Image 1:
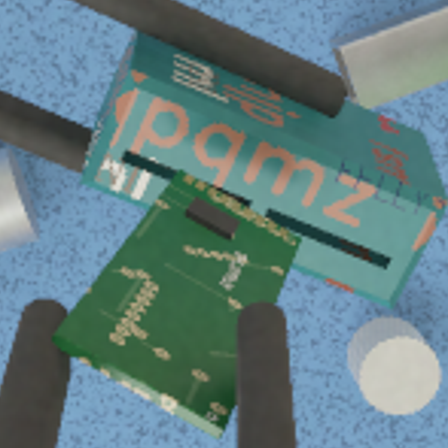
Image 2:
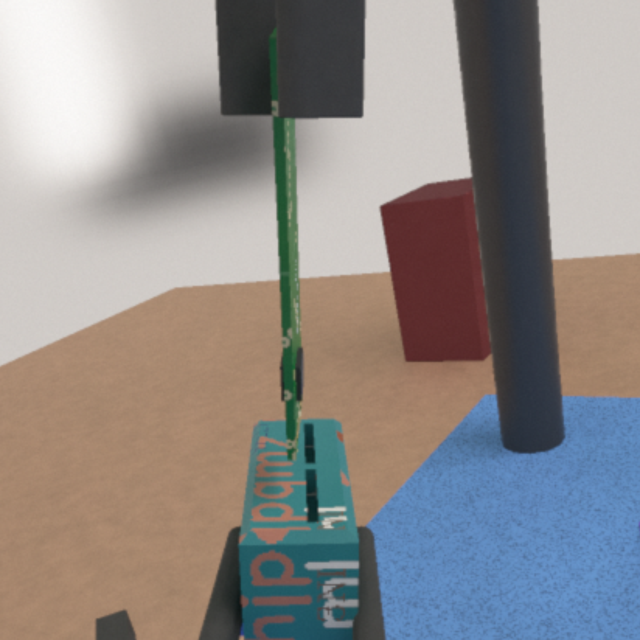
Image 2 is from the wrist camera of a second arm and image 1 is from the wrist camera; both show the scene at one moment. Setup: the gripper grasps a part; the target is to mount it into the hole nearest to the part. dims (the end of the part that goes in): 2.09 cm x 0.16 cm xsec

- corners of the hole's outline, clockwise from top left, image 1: [125, 149], [253, 201], [247, 213], [120, 161]

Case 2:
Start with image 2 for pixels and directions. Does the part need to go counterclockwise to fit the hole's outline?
Yes
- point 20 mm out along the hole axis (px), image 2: [311, 393]
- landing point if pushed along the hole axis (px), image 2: [296, 476]

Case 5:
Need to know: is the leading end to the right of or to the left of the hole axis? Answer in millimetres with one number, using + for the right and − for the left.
-2.9

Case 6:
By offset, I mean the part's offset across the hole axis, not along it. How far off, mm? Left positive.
2.9 mm
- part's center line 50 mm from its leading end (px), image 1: [170, 328]
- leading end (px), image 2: [295, 429]
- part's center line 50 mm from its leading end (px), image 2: [286, 155]
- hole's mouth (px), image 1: [186, 181]
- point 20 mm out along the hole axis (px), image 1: [183, 231]

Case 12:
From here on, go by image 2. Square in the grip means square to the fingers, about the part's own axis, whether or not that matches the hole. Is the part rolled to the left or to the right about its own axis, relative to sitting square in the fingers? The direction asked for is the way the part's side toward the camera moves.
left

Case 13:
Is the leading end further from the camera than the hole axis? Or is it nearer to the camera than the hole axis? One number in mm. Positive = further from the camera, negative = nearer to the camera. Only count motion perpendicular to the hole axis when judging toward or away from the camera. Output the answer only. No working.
7.4

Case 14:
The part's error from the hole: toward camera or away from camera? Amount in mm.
Away from camera, 7.4 mm.
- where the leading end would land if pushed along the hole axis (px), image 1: [238, 183]

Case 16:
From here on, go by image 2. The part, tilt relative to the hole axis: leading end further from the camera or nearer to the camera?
further

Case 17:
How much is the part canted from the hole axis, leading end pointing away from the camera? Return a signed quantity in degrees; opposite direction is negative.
11
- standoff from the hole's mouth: 10.1 mm
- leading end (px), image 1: [238, 207]
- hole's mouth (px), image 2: [311, 493]
